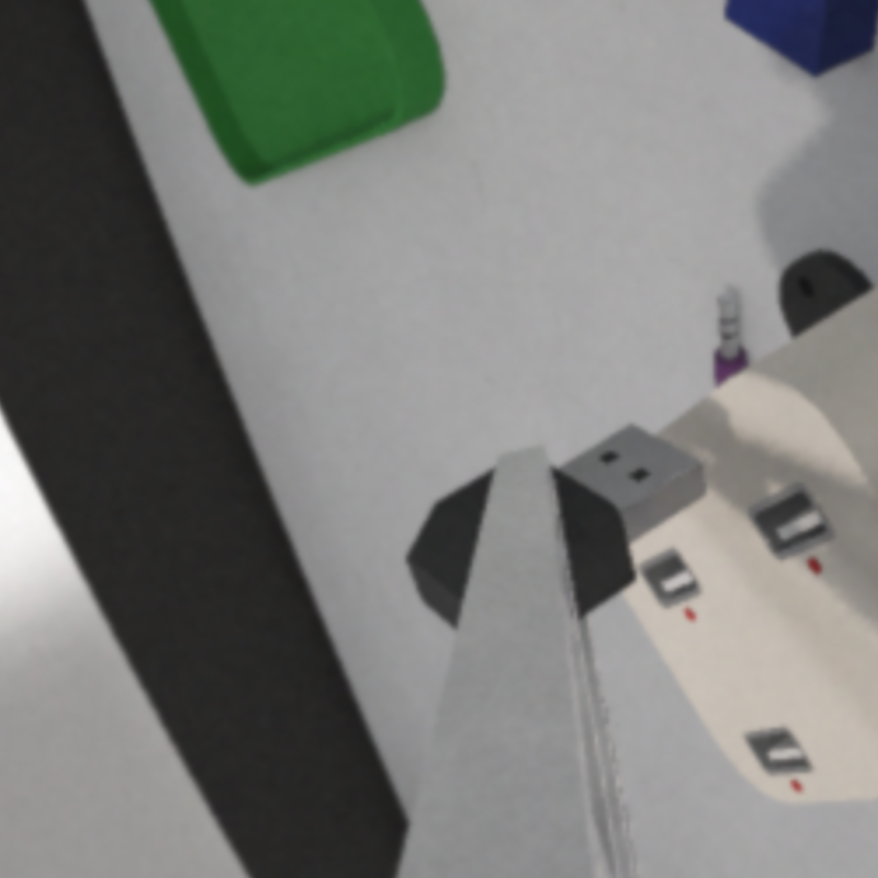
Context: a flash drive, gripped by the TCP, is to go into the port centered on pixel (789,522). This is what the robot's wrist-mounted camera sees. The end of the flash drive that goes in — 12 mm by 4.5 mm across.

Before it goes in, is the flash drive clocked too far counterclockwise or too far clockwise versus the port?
clockwise
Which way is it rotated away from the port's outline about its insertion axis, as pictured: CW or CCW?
CW
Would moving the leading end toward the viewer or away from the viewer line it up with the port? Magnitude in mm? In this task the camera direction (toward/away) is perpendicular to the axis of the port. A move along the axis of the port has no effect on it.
toward, 1.3 mm
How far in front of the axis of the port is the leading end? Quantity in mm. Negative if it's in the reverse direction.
-1.3
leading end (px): (669, 457)
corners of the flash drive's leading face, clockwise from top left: (631, 421), (702, 459), (709, 494), (639, 455)
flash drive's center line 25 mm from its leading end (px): (478, 576)
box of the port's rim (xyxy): [752, 489, 829, 554]
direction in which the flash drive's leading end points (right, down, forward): [0.81, -0.47, 0.34]
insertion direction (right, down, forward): [0.81, -0.47, 0.34]
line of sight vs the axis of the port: 61 degrees
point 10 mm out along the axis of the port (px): (720, 570)
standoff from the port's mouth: 7.1 mm
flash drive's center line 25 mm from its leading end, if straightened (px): (478, 576)
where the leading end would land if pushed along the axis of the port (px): (719, 426)
